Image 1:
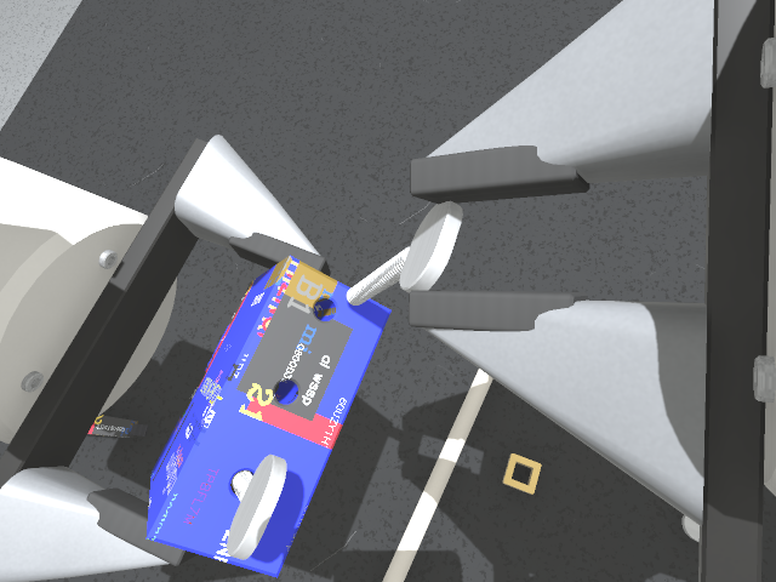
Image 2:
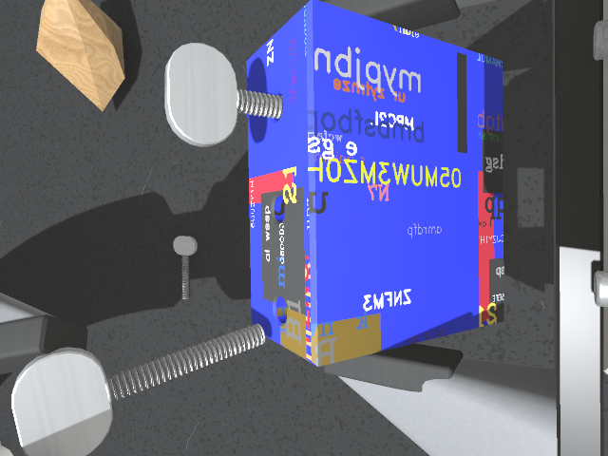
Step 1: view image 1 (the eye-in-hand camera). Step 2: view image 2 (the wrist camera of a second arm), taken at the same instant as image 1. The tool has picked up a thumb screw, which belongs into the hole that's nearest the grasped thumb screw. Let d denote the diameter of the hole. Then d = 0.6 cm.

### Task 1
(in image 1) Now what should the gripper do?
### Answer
Swing the thumb screw's rear end 9° down in the image and 3° closer to the camera, pivoting on its tip. Shift the thumb screw 1.6 mm down in the image and 7.6 mm closer to the camera. Then push it straight in.
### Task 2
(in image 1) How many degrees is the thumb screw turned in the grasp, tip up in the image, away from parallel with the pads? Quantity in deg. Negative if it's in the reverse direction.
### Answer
-16
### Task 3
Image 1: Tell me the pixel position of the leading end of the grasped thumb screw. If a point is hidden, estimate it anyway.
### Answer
(354, 296)
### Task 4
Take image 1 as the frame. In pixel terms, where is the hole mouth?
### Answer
(325, 309)
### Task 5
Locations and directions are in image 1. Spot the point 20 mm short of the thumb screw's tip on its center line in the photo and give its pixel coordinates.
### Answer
(387, 275)
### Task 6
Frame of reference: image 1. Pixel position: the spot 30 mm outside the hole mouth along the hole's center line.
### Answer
(370, 300)
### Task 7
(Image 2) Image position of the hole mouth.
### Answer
(279, 310)
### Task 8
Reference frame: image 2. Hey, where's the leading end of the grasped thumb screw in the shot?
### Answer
(260, 333)
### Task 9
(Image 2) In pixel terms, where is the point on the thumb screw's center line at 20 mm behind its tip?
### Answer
(174, 365)
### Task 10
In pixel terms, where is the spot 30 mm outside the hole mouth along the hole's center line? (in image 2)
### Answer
(133, 331)
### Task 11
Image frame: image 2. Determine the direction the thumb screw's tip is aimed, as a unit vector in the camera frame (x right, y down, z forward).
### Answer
[0.82, -0.17, 0.55]
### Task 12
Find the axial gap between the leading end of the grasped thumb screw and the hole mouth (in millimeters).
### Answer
2.5
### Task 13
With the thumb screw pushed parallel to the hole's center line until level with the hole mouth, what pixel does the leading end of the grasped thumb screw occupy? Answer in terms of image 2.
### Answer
(270, 331)
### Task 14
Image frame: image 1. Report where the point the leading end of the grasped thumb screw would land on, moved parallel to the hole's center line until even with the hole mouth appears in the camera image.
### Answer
(351, 297)
